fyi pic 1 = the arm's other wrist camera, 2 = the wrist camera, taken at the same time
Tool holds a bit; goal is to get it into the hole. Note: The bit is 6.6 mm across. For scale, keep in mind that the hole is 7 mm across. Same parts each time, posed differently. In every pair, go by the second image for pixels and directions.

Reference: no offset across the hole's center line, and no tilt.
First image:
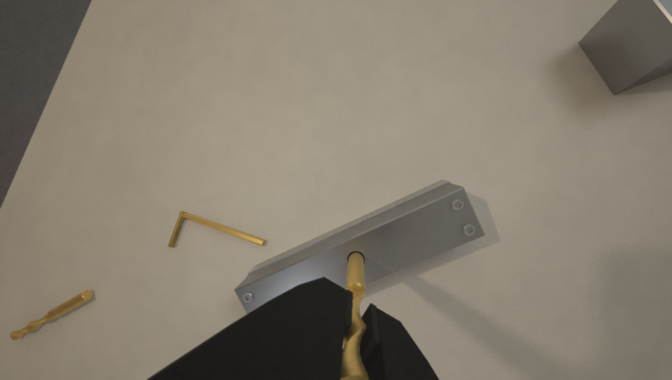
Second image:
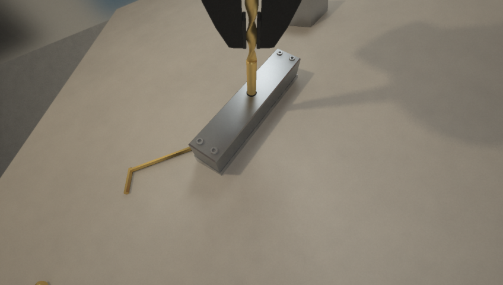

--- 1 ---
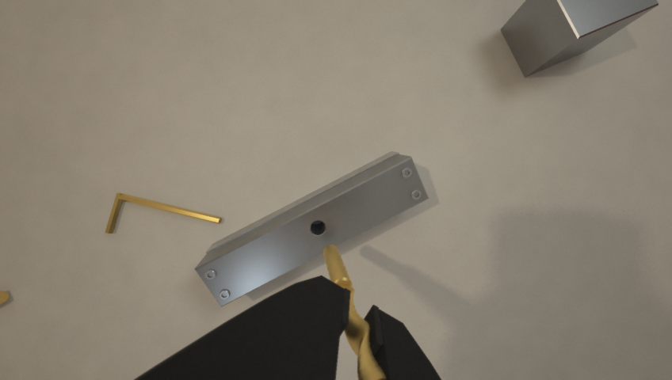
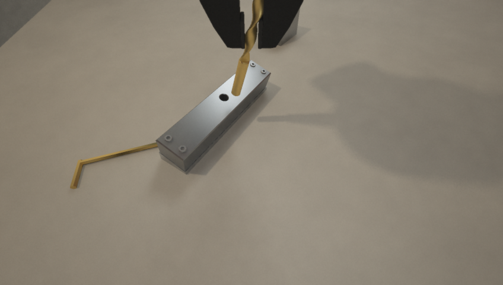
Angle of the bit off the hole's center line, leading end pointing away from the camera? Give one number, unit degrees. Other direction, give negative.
-1
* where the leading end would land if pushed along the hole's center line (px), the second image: (233,102)
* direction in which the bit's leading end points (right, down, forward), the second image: [-0.25, 0.49, 0.83]
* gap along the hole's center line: 10.3 mm

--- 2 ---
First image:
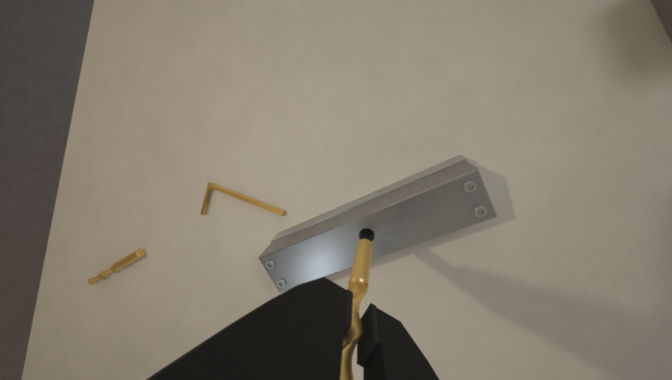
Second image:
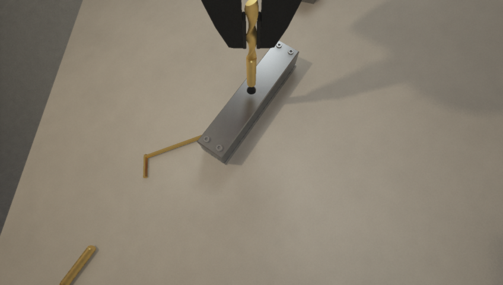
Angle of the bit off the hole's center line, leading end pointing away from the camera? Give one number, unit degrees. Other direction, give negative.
0
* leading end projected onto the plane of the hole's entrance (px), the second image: (251,90)
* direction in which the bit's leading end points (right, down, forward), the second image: [0.00, 0.27, 0.96]
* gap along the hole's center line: 9.0 mm
